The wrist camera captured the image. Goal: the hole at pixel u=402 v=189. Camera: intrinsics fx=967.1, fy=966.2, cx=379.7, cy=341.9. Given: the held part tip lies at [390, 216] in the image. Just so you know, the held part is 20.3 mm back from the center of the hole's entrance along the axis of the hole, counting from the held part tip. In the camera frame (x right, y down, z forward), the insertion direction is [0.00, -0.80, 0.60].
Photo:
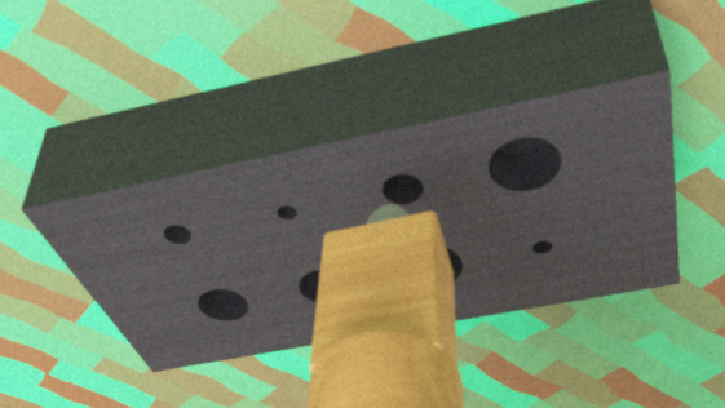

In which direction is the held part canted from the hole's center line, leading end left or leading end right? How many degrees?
1 degree right
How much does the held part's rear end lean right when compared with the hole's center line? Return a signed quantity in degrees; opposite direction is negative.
-1
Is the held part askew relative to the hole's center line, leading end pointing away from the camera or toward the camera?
Away
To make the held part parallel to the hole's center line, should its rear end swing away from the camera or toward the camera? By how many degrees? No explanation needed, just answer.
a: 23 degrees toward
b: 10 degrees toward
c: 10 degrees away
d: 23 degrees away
c
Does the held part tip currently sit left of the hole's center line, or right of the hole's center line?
Left
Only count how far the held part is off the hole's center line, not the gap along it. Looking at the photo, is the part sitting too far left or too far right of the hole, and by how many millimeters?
Too far left, 2.0 mm
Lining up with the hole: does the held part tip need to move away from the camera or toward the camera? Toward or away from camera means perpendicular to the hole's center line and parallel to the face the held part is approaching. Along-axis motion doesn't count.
Away
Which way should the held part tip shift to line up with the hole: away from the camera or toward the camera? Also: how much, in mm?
14.1 mm away
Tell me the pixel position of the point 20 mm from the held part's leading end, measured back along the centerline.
[388, 303]
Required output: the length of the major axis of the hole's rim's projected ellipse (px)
41
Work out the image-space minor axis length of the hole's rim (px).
30
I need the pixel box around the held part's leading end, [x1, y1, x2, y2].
[375, 204, 405, 229]
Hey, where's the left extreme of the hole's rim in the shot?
[382, 189]
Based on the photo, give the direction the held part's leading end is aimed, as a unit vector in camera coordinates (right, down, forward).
[0.02, -0.68, 0.73]
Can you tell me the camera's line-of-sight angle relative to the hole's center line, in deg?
44
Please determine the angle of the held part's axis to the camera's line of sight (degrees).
35
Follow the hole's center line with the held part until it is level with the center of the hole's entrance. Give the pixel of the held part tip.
[389, 126]
